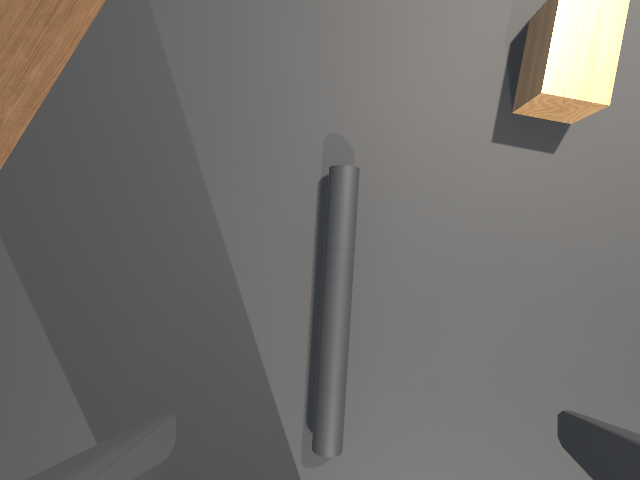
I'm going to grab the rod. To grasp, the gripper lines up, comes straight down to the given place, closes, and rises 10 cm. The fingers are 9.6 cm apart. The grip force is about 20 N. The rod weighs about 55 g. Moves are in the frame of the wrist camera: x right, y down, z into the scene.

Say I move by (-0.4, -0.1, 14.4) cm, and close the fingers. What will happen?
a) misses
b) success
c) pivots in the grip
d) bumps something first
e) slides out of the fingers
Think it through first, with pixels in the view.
Open fingertips: (256, 313) and (408, 312)
Their height above the table: 2.3 cm
Way in: clear.
Between the pads: nothing. They close 0.2 cm short of it.
Answer: a
